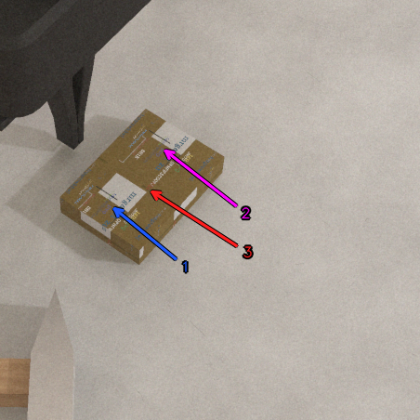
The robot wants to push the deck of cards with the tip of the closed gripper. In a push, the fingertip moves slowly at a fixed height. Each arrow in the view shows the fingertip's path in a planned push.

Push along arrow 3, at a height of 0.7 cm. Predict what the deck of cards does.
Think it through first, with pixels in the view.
The push goes from (236, 245) to (152, 191).
In the view, it goes mostly left.
The center of mass is at (142, 184).
The push's line passes through the center of mass.
Pushing left, through the center of mass, slides it with almost no turn.
Answer: It slides along with almost no turn.
